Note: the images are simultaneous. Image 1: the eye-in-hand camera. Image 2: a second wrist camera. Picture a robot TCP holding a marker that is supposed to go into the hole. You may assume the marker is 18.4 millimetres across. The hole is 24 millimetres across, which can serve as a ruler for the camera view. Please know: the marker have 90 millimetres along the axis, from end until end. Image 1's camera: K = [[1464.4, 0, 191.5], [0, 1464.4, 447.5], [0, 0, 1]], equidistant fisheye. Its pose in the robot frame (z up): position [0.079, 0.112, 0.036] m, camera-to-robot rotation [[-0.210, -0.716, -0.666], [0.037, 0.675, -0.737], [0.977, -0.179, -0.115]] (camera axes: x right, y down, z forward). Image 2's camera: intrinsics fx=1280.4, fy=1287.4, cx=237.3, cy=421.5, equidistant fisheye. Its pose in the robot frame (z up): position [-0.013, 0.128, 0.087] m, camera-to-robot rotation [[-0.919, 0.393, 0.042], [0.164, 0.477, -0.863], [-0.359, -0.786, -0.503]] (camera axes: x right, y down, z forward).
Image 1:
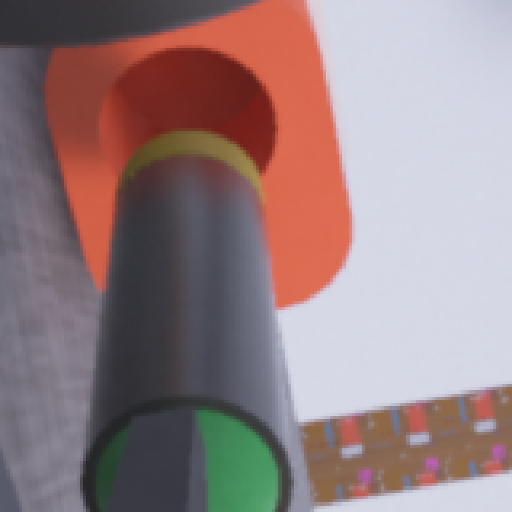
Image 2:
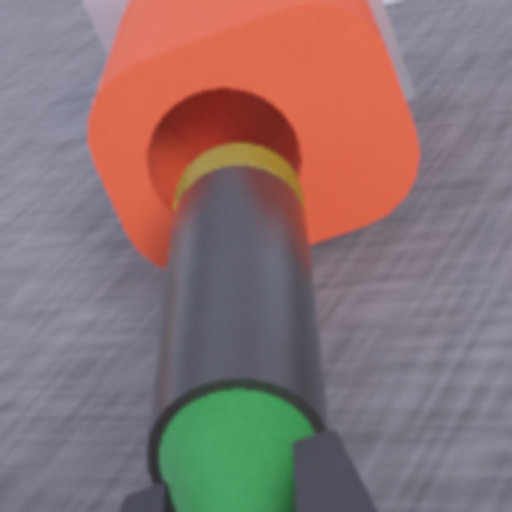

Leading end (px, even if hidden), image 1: x=189, y=197
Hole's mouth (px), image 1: x=188, y=130
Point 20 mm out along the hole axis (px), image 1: x=188, y=187
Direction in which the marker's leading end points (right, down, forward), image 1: [0.00, -0.54, 0.84]
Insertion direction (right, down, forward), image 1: [0.00, -0.54, 0.84]
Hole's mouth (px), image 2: x=224, y=161
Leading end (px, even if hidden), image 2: x=239, y=201
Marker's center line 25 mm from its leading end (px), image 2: x=239, y=280
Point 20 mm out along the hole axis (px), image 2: x=222, y=212
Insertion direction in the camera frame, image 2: [0.00, -0.54, 0.84]
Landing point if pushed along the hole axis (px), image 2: x=239, y=158
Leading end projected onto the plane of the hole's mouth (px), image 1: x=189, y=147

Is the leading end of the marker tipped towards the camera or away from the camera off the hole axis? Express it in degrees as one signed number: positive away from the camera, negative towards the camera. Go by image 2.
0
